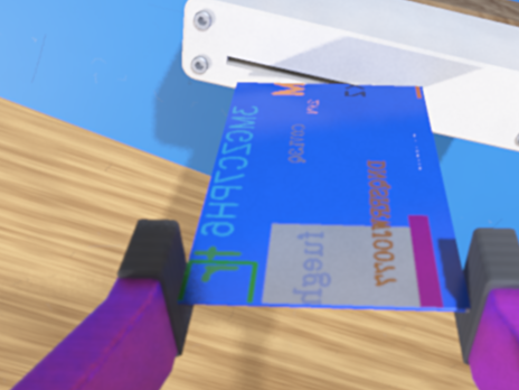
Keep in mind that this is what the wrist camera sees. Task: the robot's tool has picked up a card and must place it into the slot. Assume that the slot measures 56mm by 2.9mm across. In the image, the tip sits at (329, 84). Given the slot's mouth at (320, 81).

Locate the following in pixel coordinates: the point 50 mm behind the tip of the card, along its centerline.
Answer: (326, 188)
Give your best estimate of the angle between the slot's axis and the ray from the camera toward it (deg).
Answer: 24 degrees
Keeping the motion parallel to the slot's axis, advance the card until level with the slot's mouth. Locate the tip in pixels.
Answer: (329, 82)
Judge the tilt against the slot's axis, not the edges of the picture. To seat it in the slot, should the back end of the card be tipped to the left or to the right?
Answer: left
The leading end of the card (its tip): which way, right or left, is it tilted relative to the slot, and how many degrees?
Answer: Left, 3°
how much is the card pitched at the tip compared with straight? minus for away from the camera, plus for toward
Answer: +3°
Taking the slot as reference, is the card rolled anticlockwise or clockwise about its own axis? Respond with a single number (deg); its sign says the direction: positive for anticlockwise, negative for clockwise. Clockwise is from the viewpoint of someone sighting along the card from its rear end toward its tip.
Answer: 11
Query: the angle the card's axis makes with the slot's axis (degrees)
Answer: 4 degrees
